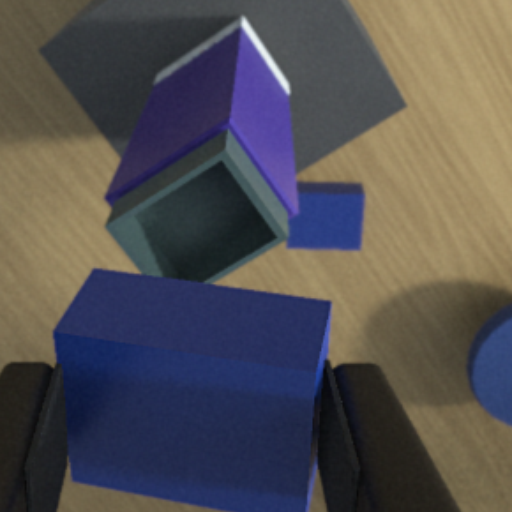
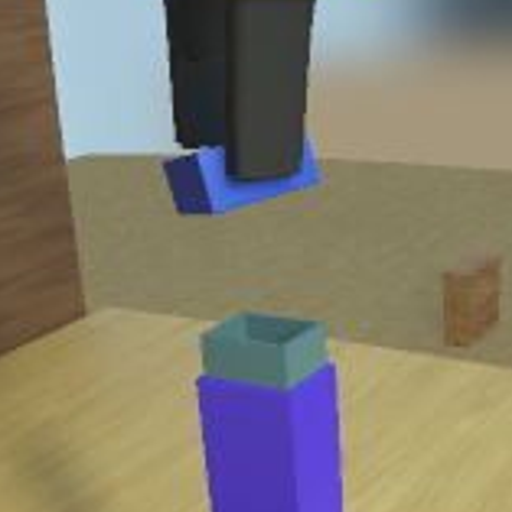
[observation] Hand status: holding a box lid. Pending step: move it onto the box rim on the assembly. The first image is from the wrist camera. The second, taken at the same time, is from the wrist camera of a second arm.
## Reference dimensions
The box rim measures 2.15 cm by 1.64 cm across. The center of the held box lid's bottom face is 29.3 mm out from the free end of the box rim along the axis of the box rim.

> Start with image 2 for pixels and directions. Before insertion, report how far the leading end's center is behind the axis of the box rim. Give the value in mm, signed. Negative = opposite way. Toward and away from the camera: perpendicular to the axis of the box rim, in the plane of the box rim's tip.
-4.5
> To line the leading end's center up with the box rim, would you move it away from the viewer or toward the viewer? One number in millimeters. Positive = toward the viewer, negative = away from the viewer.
-4.5
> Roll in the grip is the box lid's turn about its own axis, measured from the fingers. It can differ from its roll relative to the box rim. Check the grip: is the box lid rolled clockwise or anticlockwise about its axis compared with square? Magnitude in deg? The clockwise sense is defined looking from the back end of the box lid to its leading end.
anticlockwise, 1°
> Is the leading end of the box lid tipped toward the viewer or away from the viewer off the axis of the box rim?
toward
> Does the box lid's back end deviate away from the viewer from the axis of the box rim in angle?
yes
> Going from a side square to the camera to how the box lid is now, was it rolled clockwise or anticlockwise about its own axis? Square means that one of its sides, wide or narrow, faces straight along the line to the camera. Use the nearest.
anticlockwise
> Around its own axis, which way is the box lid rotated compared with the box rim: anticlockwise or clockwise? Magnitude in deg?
clockwise, 36°
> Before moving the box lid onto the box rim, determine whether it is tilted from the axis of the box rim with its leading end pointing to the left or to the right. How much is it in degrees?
right, 11°
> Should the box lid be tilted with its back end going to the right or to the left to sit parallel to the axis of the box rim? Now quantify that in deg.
right, 11°
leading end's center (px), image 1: (210, 358)
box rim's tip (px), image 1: (196, 232)
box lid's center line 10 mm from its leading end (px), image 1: (187, 418)
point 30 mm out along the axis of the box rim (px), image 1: (177, 340)
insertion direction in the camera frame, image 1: [0.05, -0.39, 0.92]
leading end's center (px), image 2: (245, 199)
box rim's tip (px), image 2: (262, 328)
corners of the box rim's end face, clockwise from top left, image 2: (199, 334), (242, 311), (325, 322), (284, 347)
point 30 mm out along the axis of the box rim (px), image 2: (251, 191)
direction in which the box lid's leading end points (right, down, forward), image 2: [0.27, 0.91, 0.33]
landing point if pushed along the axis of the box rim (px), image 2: (257, 335)
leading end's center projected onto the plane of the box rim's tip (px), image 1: (222, 250)
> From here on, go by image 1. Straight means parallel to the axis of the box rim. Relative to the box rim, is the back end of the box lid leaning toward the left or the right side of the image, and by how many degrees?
Toward the left side, 10 degrees
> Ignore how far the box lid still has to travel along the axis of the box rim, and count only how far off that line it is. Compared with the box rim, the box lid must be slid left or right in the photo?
Left
